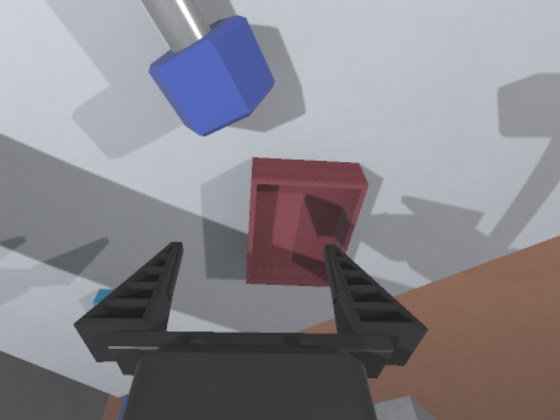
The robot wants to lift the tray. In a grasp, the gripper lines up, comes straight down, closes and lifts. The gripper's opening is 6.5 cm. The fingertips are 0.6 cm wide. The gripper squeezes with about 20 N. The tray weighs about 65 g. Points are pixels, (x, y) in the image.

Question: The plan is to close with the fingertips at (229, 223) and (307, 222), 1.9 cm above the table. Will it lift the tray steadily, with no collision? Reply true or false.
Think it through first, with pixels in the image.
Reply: Way in: clear.
The fingers overlap it by 1.1 cm from their tips.
Width at the pads: 0.4 cm
Once gripped, the pads press on it head-on.
Weight: about 65 g
Center of mass: (296, 224), 4.0 cm horizontally from the middle of where it's gripped
The pads can hold that.
Answer: true
